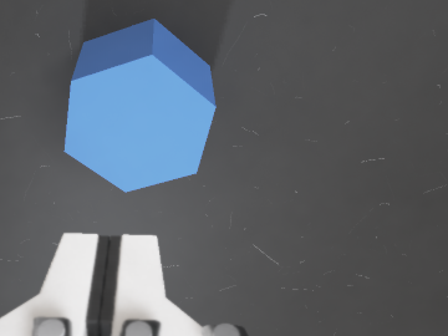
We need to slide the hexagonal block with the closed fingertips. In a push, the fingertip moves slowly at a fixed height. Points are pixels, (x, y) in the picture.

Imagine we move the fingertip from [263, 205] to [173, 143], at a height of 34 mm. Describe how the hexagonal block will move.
It slides along with almost no turn.

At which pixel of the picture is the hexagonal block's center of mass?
[139, 107]

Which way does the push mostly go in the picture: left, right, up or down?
left
